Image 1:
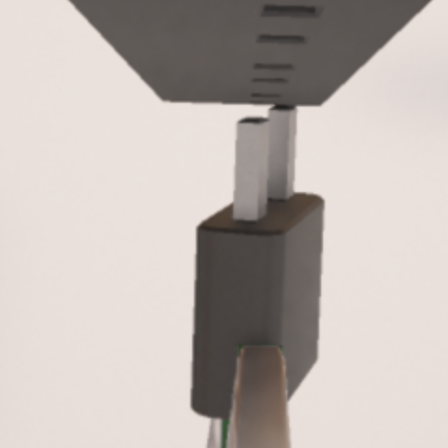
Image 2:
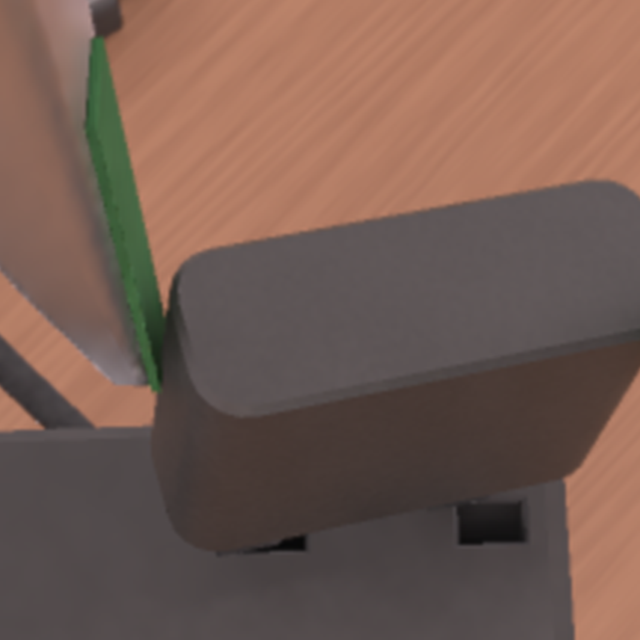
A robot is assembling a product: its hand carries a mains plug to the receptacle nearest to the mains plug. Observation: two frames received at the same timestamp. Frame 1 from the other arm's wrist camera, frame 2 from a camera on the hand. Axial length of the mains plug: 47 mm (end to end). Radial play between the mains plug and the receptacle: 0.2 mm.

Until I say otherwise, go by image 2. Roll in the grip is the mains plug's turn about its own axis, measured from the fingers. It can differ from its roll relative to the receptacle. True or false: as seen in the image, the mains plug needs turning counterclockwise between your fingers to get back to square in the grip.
False
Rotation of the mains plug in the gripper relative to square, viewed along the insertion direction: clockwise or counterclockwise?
Counterclockwise
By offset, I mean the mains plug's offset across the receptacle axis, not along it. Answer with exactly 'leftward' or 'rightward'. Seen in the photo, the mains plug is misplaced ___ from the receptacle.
leftward
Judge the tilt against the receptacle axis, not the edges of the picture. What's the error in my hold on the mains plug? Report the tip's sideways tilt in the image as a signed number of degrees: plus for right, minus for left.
-9°
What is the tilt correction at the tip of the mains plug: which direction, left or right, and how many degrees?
Right, 9°
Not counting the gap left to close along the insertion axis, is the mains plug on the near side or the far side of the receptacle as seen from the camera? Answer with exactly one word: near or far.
far
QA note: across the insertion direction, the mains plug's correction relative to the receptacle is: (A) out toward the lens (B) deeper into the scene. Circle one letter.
A
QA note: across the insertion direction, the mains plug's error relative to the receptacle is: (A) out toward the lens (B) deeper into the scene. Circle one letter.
B
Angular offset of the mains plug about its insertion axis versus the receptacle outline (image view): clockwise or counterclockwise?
counterclockwise
